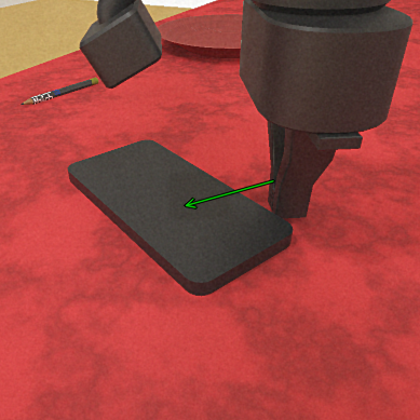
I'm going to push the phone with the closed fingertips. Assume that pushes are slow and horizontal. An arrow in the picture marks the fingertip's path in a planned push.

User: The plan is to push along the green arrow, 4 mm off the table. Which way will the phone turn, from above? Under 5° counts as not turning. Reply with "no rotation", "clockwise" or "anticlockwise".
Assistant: clockwise

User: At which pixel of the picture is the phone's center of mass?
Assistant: (167, 199)

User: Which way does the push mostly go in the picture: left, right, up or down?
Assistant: left

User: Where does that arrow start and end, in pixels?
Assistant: From (273, 181) to (186, 205)
